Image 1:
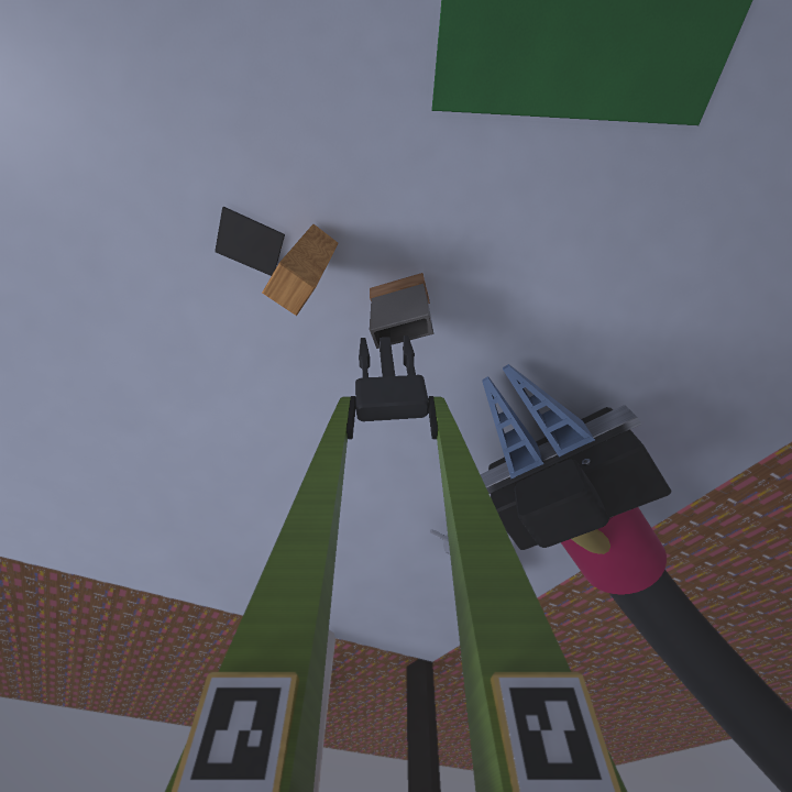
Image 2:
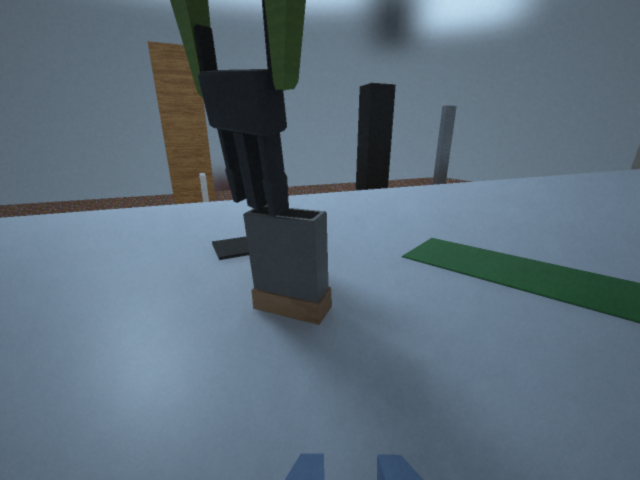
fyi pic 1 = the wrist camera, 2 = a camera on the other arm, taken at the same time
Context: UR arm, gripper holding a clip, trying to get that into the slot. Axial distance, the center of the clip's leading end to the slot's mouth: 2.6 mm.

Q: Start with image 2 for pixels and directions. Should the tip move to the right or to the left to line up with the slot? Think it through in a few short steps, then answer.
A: Tip at (260, 204), slot at (284, 212)
Gap along the axis ≈ 2.6 mm
Pushed straight in, it lands at (261, 211)
Its miss has a component of 23.3 px to the left
Scale that way ≈ 2.66 px/mm
Offset = 23.3 / 2.66 = 8.8 mm
=> Right
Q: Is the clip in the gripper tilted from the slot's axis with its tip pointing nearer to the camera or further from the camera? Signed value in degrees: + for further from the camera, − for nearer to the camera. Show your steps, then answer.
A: If it were straight, the clip would be seen about 74° from end-on
It's seen about 65° from end-on
Its tail end leans 74 - 65 = 9° nearer to the camera, so its tip points further from the camera
=> 9
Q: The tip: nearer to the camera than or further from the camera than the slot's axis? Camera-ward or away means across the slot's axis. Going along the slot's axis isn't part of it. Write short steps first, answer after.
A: Image 2: tip at (260, 204), slot at (284, 212)
Image 1: tip at (384, 343), slot at (401, 332)
Let g be the gap along the axis, d the offset away from image 2's camera, and s the offset to the right in image 2
s ≈ -8.7 mm
In image 2 it looks 3.4 mm out along the axis: 0.95 g + 0.31 d + 0.01 s = 3.4
In image 1 it looks 4.6 mm out along the axis: 0.51 g - 0.61 d - 0.61 s = 4.6
Solving: g = 2.6 mm, d = 3.3 mm
=> Further
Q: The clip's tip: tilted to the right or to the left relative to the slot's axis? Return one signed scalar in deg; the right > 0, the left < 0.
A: 2
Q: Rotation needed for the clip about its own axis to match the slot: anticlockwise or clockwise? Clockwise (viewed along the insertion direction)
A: Anticlockwise
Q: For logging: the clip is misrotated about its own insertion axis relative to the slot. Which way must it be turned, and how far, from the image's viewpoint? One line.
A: counterclockwise 17 degrees
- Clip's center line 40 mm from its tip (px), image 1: (392, 405)
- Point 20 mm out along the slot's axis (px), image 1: (403, 355)
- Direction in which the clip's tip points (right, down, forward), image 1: [-0.09, -0.74, 0.67]
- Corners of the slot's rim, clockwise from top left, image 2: (249, 212), (261, 206), (321, 211), (312, 219)
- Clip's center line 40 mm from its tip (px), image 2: (239, 86)
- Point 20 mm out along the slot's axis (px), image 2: (279, 157)
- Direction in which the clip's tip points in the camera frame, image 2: [0.05, 0.84, 0.54]
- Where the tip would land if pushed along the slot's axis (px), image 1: (384, 340)
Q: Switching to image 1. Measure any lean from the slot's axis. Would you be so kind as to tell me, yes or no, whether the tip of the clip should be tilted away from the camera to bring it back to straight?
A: Yes
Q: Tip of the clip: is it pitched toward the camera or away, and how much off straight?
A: Toward, 7°
